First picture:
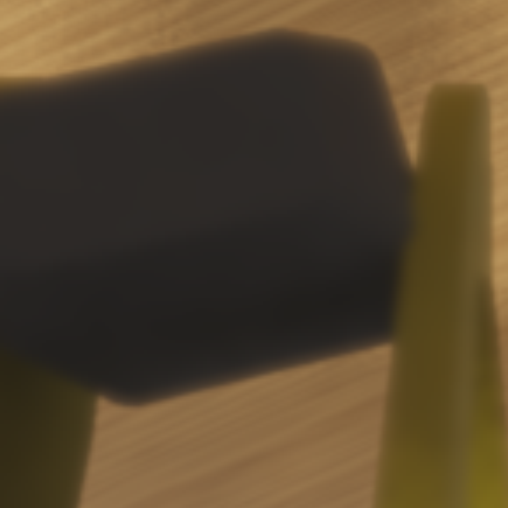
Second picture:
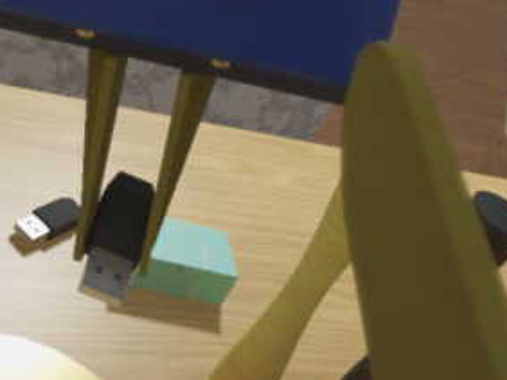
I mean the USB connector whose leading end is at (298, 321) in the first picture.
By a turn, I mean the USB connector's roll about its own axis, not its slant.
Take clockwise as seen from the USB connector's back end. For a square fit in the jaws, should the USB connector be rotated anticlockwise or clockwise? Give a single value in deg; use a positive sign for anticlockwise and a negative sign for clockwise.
-15
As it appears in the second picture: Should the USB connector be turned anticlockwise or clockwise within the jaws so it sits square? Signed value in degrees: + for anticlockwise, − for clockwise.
15
